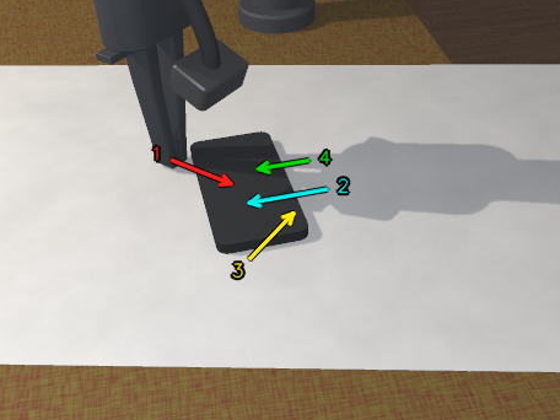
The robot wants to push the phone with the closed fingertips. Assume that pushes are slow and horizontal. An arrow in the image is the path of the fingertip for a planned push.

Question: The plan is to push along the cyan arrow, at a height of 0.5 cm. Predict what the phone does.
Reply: It slides, and turns clockwise by about 30° (seen from above).
